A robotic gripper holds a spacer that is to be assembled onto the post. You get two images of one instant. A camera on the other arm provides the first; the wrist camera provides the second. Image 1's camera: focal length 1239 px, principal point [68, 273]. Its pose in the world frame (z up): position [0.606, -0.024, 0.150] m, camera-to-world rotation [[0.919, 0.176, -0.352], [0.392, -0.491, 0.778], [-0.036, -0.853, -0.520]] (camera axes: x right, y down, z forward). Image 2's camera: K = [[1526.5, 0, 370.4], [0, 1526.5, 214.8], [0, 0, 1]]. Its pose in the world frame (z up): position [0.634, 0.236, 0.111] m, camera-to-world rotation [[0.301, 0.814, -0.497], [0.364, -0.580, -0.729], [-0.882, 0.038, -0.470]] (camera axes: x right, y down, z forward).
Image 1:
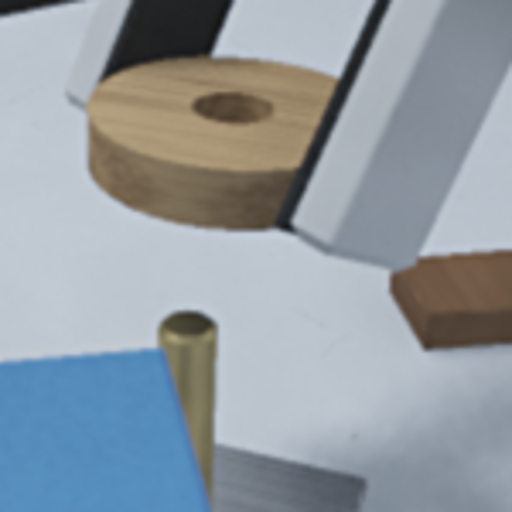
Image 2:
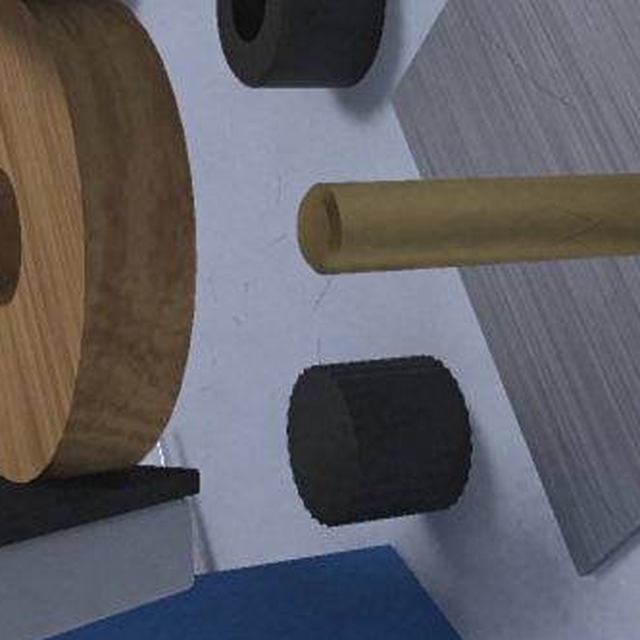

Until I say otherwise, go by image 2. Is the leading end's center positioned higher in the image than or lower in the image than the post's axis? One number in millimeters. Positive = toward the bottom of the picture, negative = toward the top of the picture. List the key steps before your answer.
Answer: Leading end at [101, 232], post at [312, 229]
Gap along the axis ≈ 23.8 mm
Pushed straight on, it lands at [346, 221]
Its miss has a component of 6.5 px toward the top of the picture
Scale that way ≈ 10.45 px/mm
Offset = 6.5 / 10.45 = 0.6 mm
=> -0.6
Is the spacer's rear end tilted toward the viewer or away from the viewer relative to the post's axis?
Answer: toward
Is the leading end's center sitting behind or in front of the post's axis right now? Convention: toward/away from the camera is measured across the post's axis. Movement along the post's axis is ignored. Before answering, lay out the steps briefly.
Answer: Image 2: leading end at [101, 232], post at [312, 229]
Image 1: leading end at [229, 165], post at [188, 323]
Let g be the gap along the axis, d the offset away from image 2's camera, and s the offset downward in image 2
s ≈ -0.6 mm
In image 2 it looks 18.2 mm out along the axis: 0.9 g + 0.44 d = 18.2
In image 1 it looks 5.4 mm across the axis (right is positive): -0.79 d + 0.62 s = 5.4
Solving: g = 23.8 mm, d = -7.3 mm
=> in front
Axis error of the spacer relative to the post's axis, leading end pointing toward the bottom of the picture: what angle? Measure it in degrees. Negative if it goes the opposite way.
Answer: 0
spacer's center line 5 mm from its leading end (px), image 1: [231, 133]
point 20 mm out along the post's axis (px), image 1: [190, 205]
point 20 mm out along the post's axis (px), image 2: [116, 238]
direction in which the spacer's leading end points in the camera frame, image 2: [0.86, -0.04, 0.51]
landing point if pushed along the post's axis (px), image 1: [224, 305]
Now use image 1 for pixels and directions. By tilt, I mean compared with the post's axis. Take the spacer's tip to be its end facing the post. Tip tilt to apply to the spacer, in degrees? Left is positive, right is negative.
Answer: -2°
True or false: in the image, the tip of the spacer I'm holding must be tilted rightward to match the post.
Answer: True
